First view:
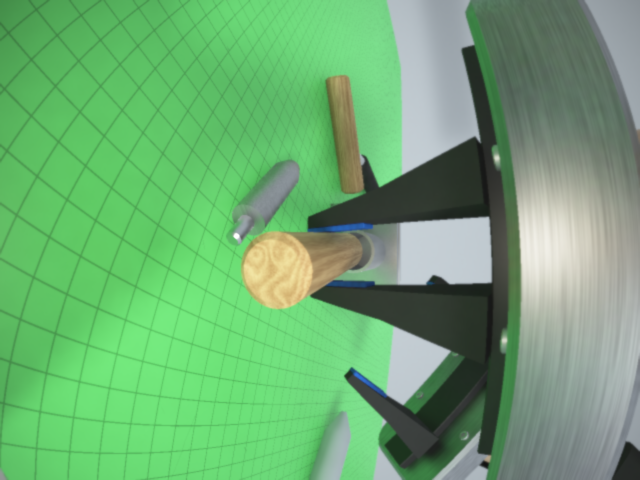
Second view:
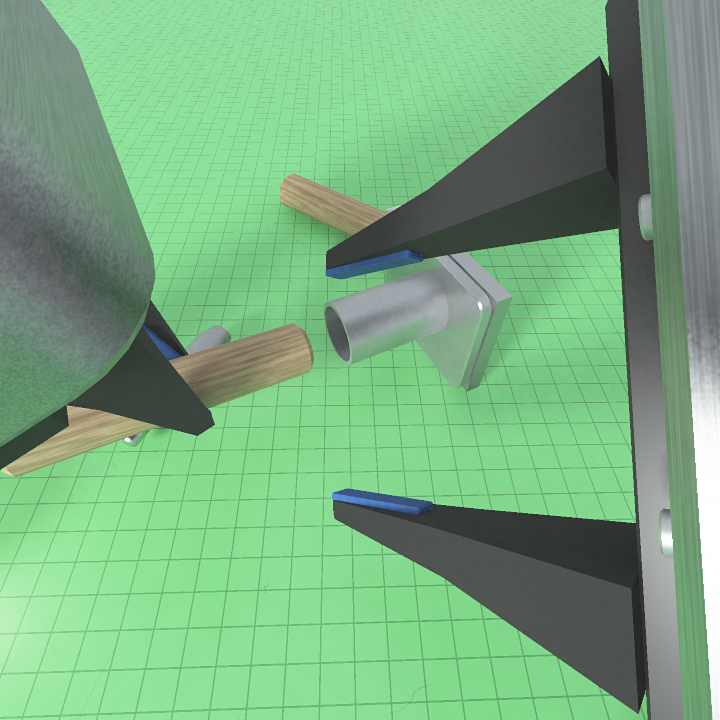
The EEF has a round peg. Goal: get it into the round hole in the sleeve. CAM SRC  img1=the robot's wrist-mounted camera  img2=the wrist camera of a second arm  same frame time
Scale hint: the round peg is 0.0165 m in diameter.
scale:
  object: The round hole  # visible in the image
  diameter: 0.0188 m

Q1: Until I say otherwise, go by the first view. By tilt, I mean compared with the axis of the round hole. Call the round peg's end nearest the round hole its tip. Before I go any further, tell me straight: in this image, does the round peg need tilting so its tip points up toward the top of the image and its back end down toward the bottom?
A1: No

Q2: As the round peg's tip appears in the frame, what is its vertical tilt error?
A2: Tip tilted up

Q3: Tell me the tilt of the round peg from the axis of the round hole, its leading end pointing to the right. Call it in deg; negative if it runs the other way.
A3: -6

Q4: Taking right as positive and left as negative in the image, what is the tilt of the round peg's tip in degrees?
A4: -6°

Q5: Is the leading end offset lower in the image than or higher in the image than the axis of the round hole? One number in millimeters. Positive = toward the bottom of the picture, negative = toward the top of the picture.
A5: -0.2

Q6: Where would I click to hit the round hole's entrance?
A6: [353, 251]

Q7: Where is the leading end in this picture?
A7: [345, 250]

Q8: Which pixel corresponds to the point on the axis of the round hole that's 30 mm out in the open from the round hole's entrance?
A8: [334, 250]

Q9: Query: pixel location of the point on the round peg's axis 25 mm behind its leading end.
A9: [333, 254]

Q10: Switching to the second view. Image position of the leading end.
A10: [304, 346]

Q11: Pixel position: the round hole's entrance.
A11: [337, 334]

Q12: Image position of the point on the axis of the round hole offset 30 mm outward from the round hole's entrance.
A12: [247, 365]

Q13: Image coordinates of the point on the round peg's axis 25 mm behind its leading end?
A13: [227, 372]

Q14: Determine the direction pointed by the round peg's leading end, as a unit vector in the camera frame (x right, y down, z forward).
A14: [0.85, -0.31, 0.42]

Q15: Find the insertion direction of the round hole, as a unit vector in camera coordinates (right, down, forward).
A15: [0.89, -0.34, 0.31]

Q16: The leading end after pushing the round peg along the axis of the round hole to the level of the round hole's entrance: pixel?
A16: [337, 335]

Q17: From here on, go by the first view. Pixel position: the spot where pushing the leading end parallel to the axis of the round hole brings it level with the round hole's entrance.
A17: [351, 251]

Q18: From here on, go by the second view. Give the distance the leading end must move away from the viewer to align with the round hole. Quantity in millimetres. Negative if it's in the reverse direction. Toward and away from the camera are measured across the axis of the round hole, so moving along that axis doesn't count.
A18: -0.6
